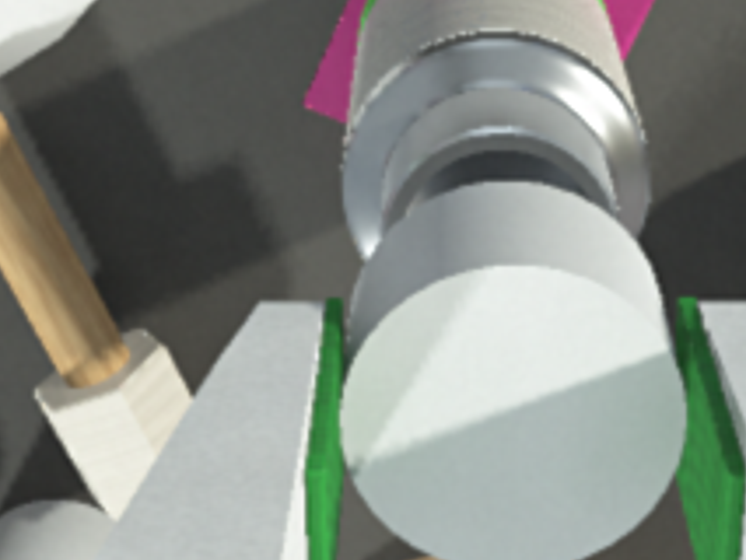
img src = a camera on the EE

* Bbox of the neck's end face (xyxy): [384, 133, 616, 348]
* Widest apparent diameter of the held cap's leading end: 311 px
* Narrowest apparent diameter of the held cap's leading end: 280 px
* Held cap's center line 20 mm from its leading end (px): (512,417)
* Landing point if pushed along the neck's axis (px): (499,249)
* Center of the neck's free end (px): (500,243)
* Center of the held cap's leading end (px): (505,326)
